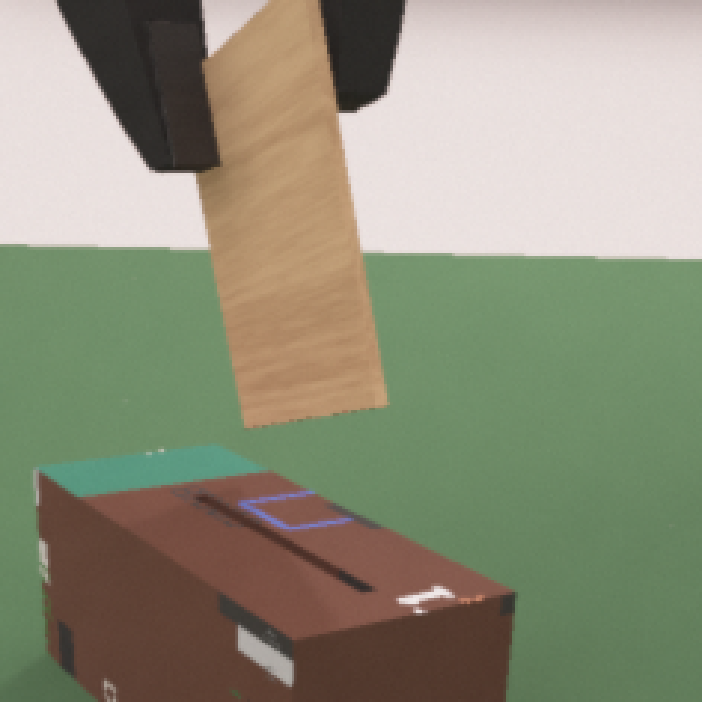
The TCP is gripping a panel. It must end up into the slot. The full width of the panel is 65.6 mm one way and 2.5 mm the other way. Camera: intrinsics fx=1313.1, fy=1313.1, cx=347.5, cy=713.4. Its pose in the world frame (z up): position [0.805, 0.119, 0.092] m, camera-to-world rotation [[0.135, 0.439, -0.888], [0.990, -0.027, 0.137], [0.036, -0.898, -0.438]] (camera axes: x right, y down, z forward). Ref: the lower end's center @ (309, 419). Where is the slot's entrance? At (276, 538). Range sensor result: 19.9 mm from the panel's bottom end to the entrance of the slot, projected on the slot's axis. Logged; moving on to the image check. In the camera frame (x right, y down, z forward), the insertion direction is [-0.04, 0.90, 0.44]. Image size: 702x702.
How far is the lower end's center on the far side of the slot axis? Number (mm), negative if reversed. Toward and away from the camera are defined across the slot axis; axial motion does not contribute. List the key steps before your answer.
Lower end at (309, 419), slot at (276, 538)
Gap along the axis ≈ 19.9 mm
Pushed straight in, it lands at (306, 513)
Its miss has a component of 26.5 px to the far side
Scale that way ≈ 1.52 px/mm
Offset = 26.5 / 1.52 = 17.4 mm
Answer: +17.4
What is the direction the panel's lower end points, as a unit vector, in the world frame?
[0.24, 0.18, -0.95]
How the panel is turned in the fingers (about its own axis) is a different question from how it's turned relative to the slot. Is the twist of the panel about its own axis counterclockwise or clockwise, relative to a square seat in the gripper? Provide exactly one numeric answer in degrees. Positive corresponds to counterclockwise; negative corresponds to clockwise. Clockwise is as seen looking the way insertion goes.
-20
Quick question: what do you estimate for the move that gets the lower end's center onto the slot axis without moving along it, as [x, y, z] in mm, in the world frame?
[16.7, -7.8, 0.0]
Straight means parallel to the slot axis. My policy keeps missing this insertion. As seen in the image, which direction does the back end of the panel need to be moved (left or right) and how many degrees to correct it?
Right, 12 degrees
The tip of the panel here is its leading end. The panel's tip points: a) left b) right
b
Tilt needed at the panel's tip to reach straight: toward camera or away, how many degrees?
Away, 13°
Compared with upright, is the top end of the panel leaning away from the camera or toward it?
away
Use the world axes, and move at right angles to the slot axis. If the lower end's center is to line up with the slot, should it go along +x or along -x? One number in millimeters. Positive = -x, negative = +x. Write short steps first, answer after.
Move right ≈ -6.1 mm, along [0.10, 0.99, 0.00]
Move to the far side ≈ -17.4 mm, along [-0.99, 0.10, 0.00]
x: -6.1 × 0.1 + -17.4 × -0.99 = 16.6 mm
Answer: -16.6
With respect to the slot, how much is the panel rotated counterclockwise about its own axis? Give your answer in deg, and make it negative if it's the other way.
-6
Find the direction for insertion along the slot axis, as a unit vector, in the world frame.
[0.00, 0.00, -1.00]
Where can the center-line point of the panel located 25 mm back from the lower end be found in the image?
(285, 293)
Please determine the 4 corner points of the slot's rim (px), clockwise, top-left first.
(192, 496), (206, 494), (378, 590), (362, 593)
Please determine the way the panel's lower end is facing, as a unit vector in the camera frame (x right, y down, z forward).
[0.18, 0.96, 0.23]
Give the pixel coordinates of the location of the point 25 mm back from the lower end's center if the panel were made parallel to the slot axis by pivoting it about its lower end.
(311, 291)
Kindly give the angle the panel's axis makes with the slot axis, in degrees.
18°
